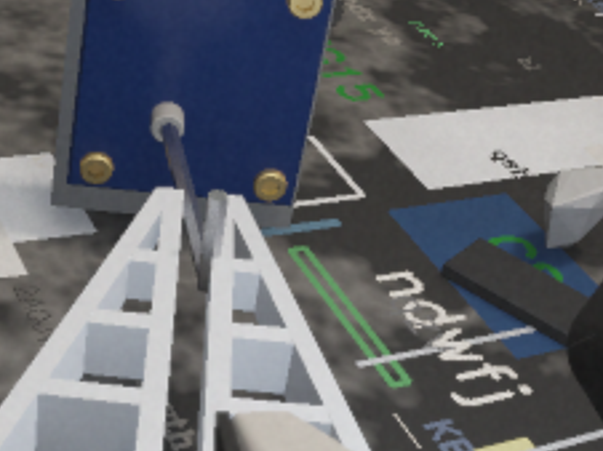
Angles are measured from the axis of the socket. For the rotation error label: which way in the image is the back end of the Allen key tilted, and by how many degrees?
Right, 7°

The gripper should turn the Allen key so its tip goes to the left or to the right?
So the tip goes to the right.

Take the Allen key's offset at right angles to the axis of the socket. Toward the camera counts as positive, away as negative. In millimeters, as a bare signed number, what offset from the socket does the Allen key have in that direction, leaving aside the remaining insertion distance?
2.1

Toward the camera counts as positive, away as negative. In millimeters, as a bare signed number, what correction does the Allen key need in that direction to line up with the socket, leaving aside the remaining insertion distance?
-2.1
